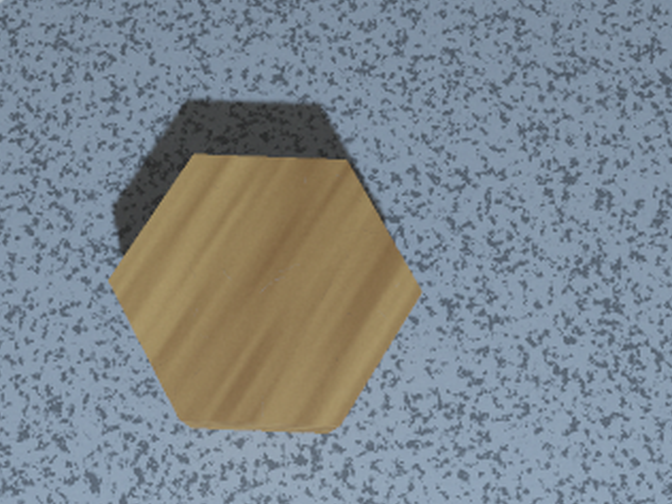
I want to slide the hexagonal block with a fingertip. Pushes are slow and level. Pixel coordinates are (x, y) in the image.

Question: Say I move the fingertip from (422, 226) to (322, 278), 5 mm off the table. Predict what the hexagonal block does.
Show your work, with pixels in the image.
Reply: In the image, it goes mostly left.
The center of mass is at (264, 301). Projected to the push's height, it's at (264, 311).
The push's line passes through the center of mass.
Pushing left, through the center of mass, slides it with almost no turn.
Answer: It slides along with almost no turn.
